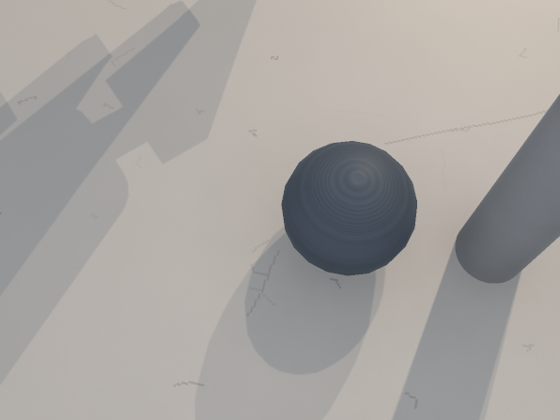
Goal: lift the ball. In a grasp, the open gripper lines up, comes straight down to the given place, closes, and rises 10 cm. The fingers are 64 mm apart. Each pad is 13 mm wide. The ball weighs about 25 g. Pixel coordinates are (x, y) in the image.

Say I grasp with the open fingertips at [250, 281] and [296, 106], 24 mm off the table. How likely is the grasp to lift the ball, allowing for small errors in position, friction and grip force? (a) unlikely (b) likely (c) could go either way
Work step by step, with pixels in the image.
Way in: clear.
The fingers overlap it by 9 mm from their tips.
They meet a corner or a slope.
That's too steep for friction to hold.
Answer: a
